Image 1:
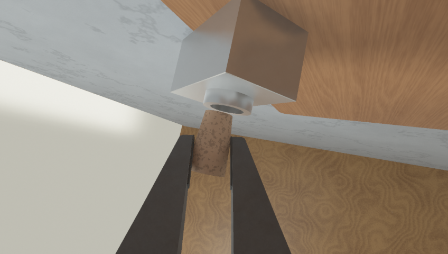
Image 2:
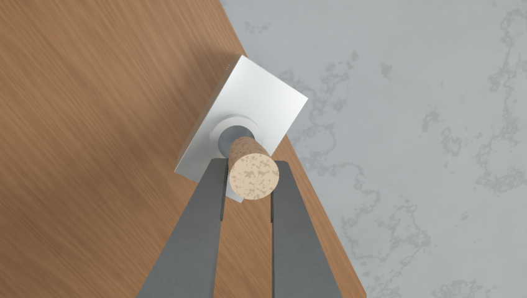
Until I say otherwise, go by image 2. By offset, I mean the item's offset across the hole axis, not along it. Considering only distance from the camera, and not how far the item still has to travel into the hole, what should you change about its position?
Move it closer to the camera

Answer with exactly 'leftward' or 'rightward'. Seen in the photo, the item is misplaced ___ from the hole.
rightward

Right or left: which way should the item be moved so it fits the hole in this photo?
left
